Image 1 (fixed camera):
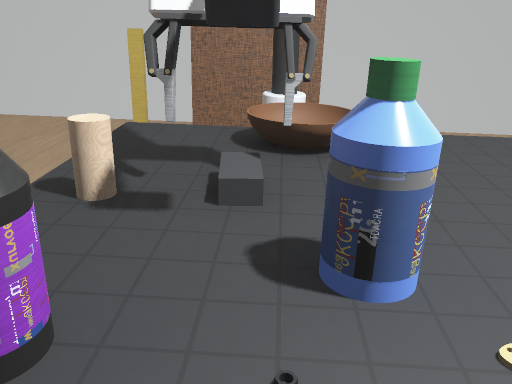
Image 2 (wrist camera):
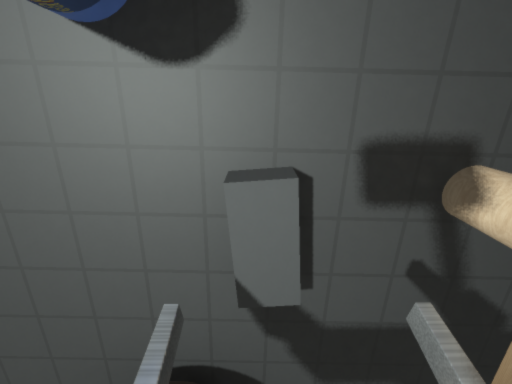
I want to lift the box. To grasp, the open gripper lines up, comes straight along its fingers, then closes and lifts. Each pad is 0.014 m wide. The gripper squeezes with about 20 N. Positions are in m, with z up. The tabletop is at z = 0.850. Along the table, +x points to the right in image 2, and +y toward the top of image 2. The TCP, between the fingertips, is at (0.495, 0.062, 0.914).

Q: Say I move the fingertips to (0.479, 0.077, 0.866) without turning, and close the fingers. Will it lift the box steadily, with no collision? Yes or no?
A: Yes

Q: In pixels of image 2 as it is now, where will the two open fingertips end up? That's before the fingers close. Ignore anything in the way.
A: (176, 233) and (346, 232)

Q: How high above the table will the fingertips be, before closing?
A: 0.016 m

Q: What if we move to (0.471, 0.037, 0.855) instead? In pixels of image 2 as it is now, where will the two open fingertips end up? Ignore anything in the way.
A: (176, 275) and (323, 274)

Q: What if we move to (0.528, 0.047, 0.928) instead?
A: (253, 364) and (501, 363)
